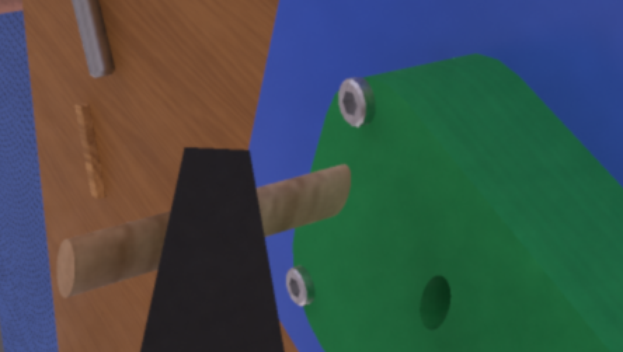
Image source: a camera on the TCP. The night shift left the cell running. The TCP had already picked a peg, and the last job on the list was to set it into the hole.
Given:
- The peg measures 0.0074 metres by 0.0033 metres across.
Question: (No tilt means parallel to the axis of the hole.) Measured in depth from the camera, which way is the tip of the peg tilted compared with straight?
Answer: Away from the camera
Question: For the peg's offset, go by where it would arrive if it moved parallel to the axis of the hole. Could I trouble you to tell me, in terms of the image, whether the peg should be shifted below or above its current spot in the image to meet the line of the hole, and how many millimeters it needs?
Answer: Below, 15.0 mm
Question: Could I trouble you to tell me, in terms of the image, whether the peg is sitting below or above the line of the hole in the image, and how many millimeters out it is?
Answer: Above, 15.0 mm
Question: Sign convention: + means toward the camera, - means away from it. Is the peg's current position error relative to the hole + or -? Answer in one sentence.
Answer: The error is -.
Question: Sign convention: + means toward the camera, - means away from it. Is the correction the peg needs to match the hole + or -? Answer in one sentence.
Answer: The correction is +.
